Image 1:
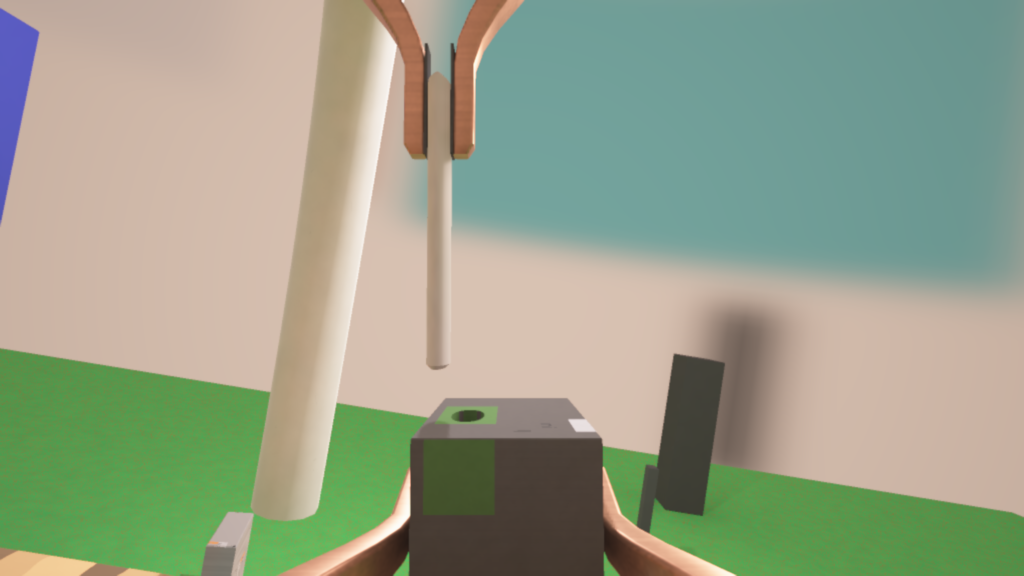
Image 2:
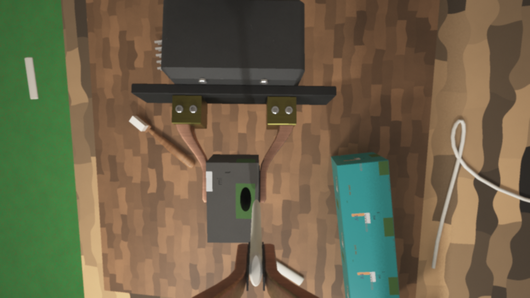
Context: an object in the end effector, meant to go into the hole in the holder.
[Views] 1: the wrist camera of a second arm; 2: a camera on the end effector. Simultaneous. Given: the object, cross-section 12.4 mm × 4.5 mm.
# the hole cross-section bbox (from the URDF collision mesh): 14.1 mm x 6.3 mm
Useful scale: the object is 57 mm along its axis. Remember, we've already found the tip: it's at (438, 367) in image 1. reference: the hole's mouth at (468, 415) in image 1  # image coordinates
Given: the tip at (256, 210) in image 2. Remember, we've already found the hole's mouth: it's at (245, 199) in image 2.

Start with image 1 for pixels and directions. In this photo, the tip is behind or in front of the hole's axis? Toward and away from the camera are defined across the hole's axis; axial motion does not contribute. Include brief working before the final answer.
Image 1: tip at (438, 367), hole at (468, 415)
Image 2: tip at (256, 210), hole at (245, 199)
Let g be the gap along the axis, d the offset away from image 1's camera, and s the offset to the right in image 1
s ≈ -5.7 mm
In image 1 it looks 9.2 mm out along the axis: 0.99 g + 0.16 d = 9.2
In image 2 it looks 5.0 mm out along the axis: 0.32 g + 0.93 d + 0.2 s = 5.0
Solving: g = 8.7 mm, d = 3.6 mm
Final answer: behind
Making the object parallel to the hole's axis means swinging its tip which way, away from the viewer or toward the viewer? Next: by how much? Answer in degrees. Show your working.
Tip at (438, 367)
50 mm back along its center line: (440, 116)
If it were straight, that would be at (440, 117)
The difference has a component of 1.3 px toward the viewer
At about 1.9 px/mm, that's 1.3 / 1.9 = 0.7 mm
Its rear end leans asin(0.7 / 50) = 1° that way, so its tip points away from the viewer
Final answer: toward, 1°
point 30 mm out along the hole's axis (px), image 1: (468, 257)
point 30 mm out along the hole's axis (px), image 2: (242, 220)
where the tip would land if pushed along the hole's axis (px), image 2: (256, 204)
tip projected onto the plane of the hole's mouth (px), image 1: (438, 413)
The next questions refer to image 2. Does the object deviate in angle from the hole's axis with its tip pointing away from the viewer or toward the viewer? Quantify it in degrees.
away, 1°
